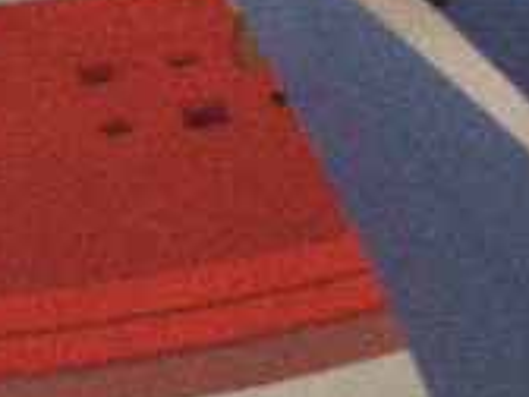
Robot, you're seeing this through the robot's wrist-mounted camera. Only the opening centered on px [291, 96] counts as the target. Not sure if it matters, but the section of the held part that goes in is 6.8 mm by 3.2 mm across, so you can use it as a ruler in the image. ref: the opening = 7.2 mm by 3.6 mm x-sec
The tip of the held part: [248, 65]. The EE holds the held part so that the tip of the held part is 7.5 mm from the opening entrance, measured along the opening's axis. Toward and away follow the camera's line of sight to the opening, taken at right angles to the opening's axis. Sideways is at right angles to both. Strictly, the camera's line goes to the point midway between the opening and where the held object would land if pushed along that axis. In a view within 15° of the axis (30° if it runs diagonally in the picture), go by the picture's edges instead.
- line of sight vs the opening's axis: 53°
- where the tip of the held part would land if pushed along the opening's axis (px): [244, 103]

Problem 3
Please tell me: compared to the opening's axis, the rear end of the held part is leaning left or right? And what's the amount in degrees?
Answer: right, 4°

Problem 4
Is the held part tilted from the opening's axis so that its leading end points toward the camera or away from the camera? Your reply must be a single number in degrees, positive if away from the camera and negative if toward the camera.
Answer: -8

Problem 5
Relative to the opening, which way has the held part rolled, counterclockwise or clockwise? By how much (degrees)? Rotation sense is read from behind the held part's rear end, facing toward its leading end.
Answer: Unclear from this view: probably between 12° counterclockwise and 41° counterclockwise. I'd look again from closer, or from another side.
